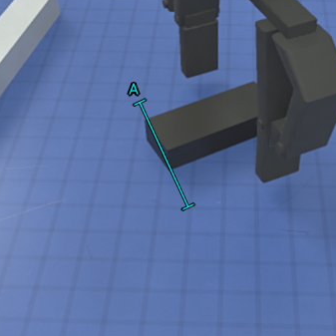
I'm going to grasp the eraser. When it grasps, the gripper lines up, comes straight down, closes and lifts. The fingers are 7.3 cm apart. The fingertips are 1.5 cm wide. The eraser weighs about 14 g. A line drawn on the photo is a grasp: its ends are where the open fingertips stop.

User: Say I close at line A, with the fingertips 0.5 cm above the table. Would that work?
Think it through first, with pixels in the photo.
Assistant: Open fingertips: (139, 102) and (188, 206)
Way in: clear.
The fingers overlap it by 0.8 cm from their tips.
Width at the pads: 2.5 cm
Once gripped, the pads press on it about 5° from head-on.
Weight: about 14 g
Center of mass: (213, 124), 2.6 cm horizontally from the middle of where it's gripped
The pads can hold that.
Answer: Yes
